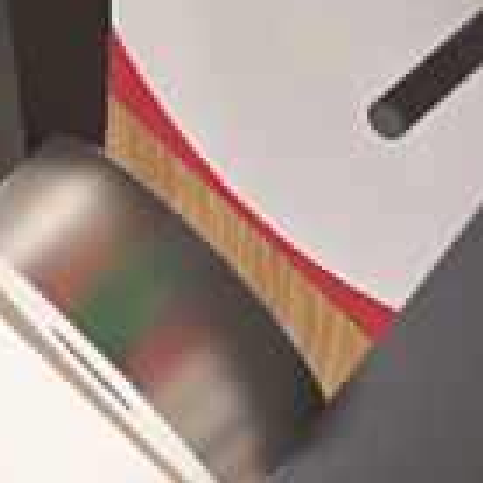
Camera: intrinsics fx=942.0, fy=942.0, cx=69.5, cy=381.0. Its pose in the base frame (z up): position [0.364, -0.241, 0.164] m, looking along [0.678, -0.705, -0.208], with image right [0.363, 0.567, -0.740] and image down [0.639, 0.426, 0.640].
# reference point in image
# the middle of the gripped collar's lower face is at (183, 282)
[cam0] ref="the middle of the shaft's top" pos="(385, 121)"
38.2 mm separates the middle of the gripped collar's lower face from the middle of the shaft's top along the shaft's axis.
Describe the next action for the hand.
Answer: Tilt the gripped collar's tail end 3 degrees up in the image and 10 degrees toward the camera, pivoting on its leading end. Shift the gripped collar 4.9 mm away from the camera. Then slide it straight on.
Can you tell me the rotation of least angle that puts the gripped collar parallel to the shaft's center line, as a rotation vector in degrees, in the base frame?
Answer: [-5, -9, 0]
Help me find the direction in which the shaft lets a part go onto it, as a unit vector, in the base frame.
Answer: [0.00, 0.00, -1.00]
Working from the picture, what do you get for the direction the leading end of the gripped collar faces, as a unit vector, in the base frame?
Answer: [-0.15, 0.08, -0.98]
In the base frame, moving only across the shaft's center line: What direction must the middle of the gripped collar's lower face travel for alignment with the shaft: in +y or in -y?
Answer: -y
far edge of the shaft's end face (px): (374, 130)
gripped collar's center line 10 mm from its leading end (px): (123, 340)
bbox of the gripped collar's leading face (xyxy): [49, 132, 330, 421]
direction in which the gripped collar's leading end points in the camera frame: [0.72, -0.69, 0.04]
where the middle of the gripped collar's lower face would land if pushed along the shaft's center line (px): (397, 97)
